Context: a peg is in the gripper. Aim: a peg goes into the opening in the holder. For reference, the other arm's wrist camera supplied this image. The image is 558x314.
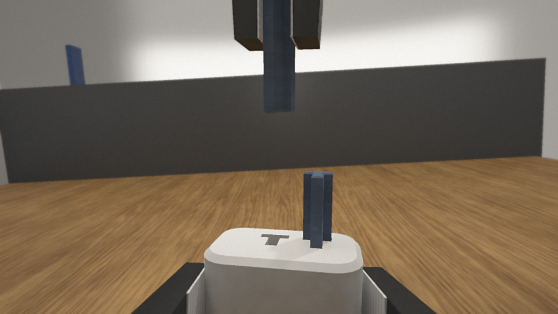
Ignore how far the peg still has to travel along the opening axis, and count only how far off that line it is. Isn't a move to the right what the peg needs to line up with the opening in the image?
No
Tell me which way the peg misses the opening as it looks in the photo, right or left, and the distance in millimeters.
Right, 0.7 millimeters
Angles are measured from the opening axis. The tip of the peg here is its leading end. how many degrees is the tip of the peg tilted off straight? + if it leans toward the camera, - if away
-3°
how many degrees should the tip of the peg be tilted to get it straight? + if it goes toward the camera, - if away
+3°
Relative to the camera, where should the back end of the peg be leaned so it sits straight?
Away from the camera
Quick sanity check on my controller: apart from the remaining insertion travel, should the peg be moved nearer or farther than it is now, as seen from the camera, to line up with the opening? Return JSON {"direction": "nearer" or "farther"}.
{"direction": "nearer"}
